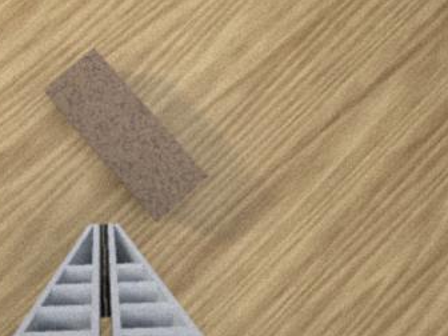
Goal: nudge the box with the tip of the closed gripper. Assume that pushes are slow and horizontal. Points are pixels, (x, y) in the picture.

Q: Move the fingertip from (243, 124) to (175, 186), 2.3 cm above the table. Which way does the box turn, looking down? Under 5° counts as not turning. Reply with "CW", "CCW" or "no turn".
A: CW
